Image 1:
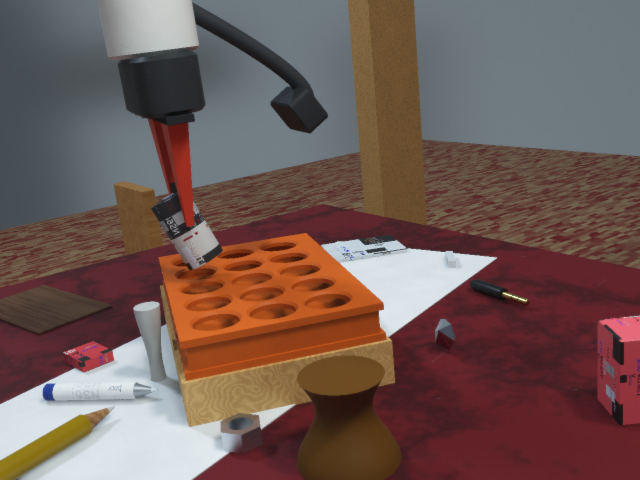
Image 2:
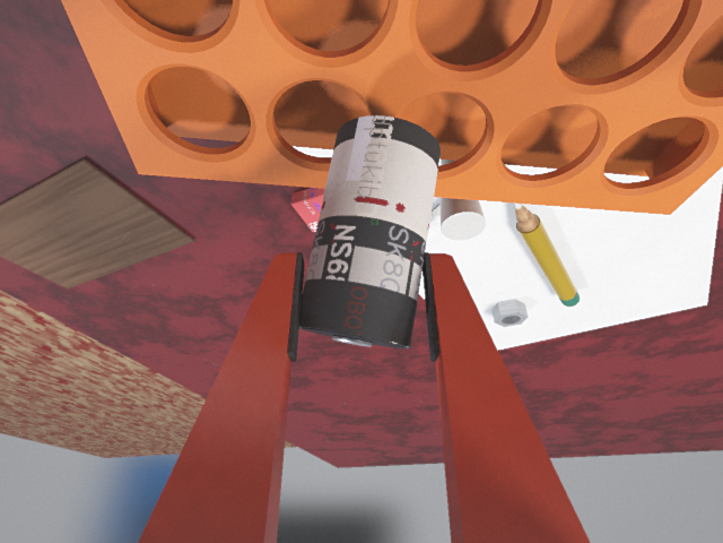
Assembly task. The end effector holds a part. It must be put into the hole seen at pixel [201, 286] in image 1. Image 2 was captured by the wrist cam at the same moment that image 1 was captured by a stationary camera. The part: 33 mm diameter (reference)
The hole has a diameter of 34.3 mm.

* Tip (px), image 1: [206, 260]
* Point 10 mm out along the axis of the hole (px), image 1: [200, 274]
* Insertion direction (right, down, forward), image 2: [0.00, -0.83, 0.56]
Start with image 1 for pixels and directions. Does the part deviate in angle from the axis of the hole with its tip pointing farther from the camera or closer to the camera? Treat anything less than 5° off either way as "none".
Closer
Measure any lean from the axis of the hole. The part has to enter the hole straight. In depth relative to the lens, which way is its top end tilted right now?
Away from the lens
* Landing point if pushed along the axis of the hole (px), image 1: [208, 277]
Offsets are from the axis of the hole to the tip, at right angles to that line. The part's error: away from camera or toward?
Away from the camera.
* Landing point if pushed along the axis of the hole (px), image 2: [386, 115]
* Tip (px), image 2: [388, 145]
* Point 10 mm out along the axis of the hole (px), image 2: [442, 159]
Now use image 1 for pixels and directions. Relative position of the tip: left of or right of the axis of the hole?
Right
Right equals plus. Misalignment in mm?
6.5 mm
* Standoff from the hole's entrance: 15.5 mm
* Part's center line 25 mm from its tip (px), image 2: [374, 220]
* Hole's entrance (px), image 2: [438, 140]
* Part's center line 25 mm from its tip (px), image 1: [190, 235]
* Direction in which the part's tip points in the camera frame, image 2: [0.18, -0.96, 0.21]
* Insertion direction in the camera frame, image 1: [0.10, 0.96, 0.27]
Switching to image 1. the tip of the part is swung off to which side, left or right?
right
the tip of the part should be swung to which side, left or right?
left
